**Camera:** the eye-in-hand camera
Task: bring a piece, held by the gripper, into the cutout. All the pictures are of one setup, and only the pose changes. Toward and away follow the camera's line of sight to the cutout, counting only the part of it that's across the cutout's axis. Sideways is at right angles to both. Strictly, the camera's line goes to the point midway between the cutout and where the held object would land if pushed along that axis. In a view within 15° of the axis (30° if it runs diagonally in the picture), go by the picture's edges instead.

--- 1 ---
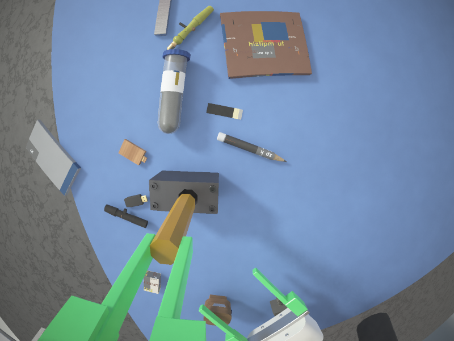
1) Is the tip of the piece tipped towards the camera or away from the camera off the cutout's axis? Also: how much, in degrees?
0 degrees
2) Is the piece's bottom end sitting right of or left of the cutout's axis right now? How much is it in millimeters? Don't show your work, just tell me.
0 mm
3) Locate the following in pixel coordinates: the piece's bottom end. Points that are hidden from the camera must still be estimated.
(186, 202)
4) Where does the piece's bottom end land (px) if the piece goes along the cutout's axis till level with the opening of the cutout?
(188, 198)

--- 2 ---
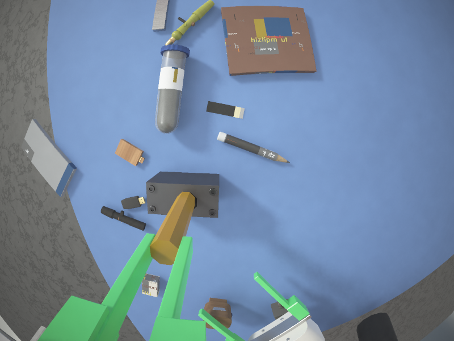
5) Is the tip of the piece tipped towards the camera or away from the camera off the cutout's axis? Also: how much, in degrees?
1 degree towards
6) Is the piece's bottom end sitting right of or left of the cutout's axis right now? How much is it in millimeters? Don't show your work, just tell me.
1 mm left
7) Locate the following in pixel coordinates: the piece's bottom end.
(186, 200)
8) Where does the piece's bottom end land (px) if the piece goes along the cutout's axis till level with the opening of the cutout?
(186, 200)

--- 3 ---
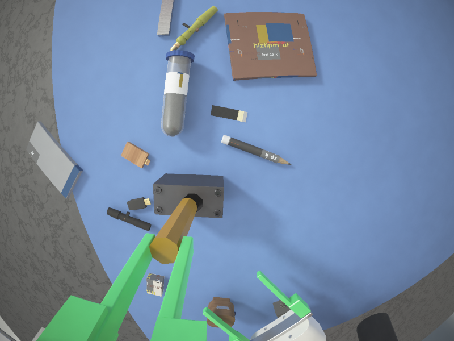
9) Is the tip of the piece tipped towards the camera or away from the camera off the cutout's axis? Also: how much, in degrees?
3 degrees away
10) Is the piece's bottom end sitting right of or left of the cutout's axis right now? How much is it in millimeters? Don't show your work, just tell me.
3 mm left
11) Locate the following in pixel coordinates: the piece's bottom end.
(187, 206)
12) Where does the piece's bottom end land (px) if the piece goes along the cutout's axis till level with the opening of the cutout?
(189, 203)

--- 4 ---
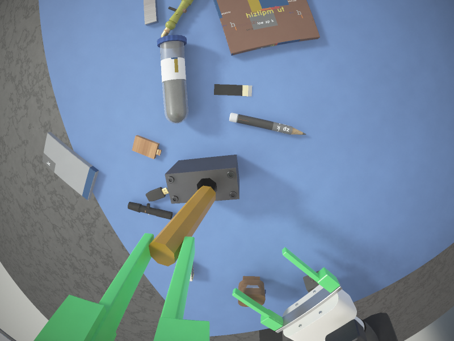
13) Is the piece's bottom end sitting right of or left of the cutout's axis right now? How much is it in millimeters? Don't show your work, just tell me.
2 mm right
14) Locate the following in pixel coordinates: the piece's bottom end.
(206, 194)
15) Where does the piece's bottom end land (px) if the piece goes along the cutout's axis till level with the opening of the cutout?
(208, 189)

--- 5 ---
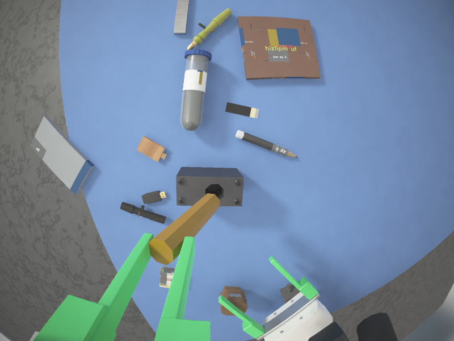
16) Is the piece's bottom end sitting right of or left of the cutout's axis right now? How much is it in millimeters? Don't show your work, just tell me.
4 mm left
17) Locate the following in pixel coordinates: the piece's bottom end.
(211, 202)
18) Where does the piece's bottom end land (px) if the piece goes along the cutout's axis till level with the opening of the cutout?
(210, 193)

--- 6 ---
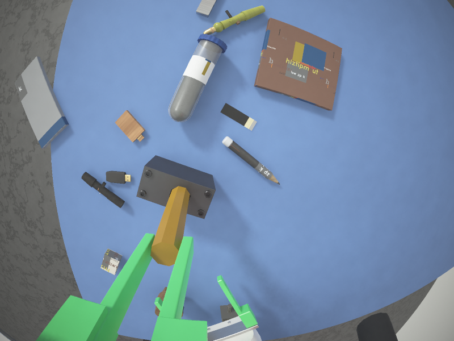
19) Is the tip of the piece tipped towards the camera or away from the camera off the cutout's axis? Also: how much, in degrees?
2 degrees towards
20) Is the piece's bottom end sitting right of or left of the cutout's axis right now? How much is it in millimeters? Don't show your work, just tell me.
0 mm
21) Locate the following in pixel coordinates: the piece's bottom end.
(180, 195)
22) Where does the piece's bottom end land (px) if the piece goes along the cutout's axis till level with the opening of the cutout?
(180, 194)

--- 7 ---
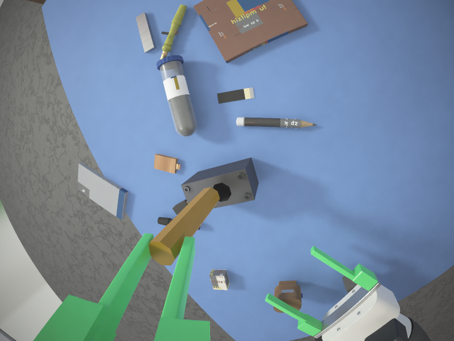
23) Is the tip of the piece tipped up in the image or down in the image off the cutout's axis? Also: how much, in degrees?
1 degree up
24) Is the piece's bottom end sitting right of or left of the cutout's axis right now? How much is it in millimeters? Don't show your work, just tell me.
5 mm left
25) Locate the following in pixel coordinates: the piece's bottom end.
(210, 196)
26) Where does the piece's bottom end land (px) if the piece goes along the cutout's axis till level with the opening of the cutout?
(215, 189)

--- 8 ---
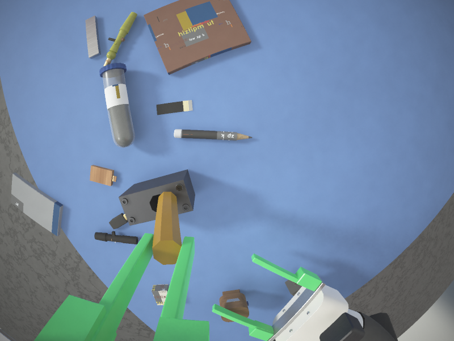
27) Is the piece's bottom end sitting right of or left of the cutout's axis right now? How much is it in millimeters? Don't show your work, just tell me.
5 mm right
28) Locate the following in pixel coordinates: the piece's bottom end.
(167, 200)
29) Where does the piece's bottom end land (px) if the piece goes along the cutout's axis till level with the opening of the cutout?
(168, 198)
